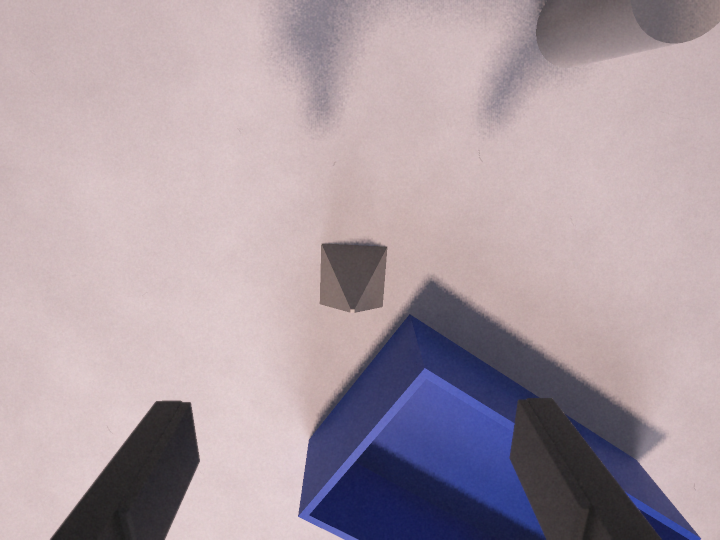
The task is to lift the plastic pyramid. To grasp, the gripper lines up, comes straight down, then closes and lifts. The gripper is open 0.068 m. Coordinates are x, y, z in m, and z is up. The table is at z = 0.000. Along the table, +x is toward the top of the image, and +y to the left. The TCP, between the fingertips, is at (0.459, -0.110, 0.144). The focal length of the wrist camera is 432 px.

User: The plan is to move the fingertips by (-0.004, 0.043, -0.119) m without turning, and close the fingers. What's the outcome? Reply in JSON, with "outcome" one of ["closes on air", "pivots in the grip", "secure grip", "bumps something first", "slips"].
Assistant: {"outcome": "bumps something first"}

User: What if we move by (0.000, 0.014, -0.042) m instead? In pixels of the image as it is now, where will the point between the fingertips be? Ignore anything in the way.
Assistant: (308, 336)

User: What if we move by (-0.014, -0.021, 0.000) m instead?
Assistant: (448, 480)

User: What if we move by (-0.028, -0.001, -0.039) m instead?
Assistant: (357, 418)
